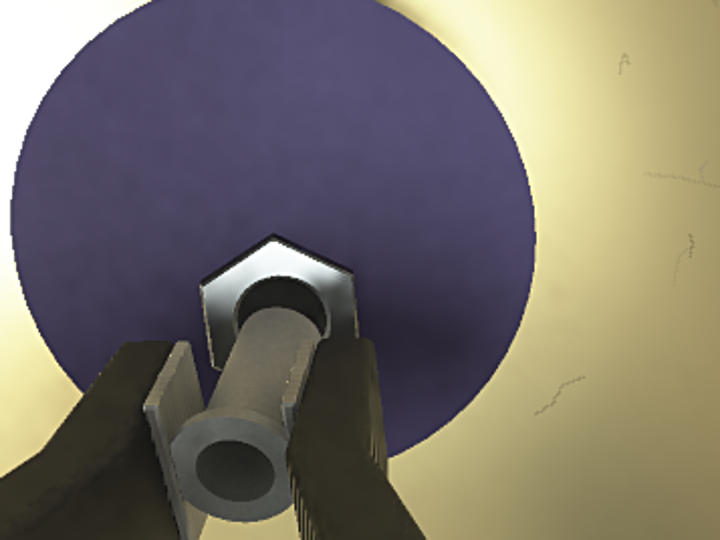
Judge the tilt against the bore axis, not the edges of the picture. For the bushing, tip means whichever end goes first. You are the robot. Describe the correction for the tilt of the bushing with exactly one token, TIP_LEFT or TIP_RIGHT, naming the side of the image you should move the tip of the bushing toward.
TIP_LEFT
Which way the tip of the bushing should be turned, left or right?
It should be turned to the left.
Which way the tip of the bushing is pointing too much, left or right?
It points too much to the right.
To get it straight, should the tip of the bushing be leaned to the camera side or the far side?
Lean it 13° to the far side.
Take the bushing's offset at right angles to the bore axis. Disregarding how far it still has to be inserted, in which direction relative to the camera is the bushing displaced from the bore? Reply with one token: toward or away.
away
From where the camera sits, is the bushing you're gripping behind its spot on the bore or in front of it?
Behind
